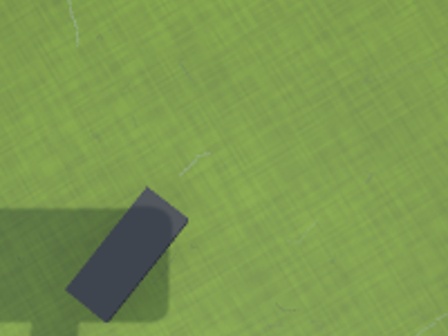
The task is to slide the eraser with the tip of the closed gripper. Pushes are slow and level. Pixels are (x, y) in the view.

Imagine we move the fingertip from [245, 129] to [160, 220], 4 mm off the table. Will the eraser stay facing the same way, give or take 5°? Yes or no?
Yes
